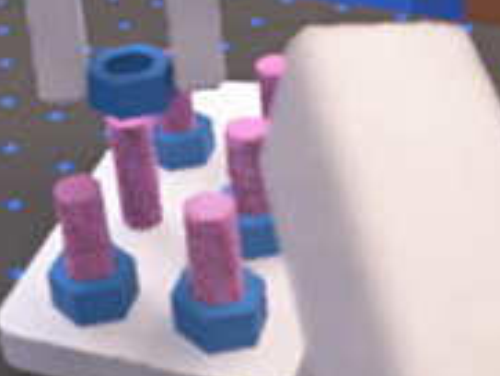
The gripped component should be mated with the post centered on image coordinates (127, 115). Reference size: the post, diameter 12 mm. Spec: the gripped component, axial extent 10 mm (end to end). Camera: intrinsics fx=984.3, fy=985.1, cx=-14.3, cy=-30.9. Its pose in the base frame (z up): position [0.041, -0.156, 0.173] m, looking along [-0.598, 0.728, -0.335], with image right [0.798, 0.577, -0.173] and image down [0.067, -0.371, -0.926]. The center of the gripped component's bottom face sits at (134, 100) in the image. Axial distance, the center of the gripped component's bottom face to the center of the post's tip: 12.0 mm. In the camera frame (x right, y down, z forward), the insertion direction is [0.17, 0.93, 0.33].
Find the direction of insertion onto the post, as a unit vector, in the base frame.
[0.00, 0.00, -1.00]

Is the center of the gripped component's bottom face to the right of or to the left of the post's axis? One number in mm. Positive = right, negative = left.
2.1

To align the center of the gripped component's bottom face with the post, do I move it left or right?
Left

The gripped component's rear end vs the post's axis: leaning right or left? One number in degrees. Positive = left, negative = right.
0

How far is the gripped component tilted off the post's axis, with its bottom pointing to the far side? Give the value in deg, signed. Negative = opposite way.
0

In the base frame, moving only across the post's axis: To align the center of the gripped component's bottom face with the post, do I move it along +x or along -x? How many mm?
-x, 9.3 mm

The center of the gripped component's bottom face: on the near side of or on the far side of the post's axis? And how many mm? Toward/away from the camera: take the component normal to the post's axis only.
Near side, 14.3 mm

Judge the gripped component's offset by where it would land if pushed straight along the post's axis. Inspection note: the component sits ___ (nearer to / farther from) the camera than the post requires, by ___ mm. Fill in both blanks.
Nearer to, 14.3 mm

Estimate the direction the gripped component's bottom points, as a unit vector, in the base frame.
[0.00, 0.00, -1.00]
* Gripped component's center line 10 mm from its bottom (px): (129, 63)
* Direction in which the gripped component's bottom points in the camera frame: [0.17, 0.93, 0.33]
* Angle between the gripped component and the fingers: 7°
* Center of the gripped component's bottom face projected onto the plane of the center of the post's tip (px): (139, 142)
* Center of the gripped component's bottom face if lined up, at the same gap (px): (122, 75)
